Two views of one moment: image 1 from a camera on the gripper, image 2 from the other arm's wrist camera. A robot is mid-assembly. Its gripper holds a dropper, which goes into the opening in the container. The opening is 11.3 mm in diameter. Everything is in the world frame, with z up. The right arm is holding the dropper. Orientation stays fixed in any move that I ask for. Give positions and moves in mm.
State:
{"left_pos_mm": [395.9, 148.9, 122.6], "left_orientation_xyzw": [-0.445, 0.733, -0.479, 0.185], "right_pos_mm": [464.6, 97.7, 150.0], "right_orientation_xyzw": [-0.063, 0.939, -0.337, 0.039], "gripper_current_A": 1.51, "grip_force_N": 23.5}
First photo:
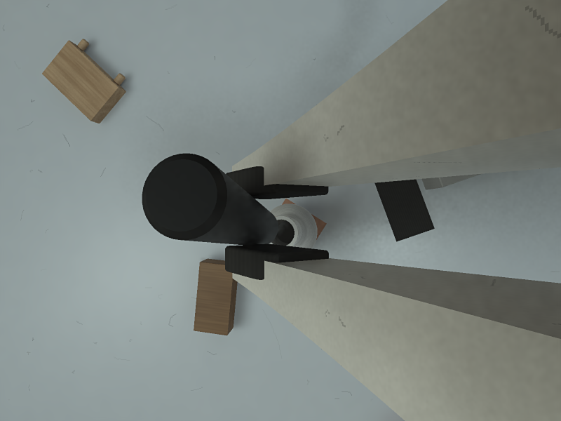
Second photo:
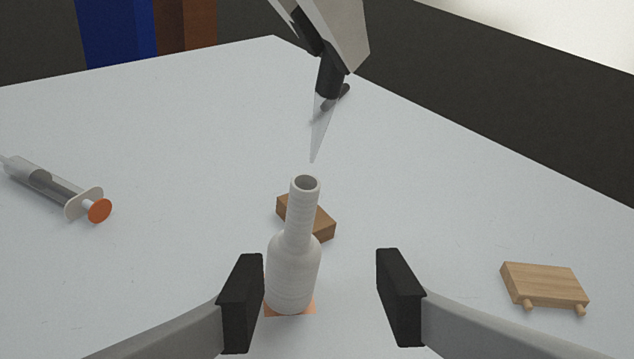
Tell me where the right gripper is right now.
[464.6, 97.7, 150.0]
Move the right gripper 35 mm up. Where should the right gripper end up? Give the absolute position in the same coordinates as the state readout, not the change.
[464.6, 97.7, 185.0]
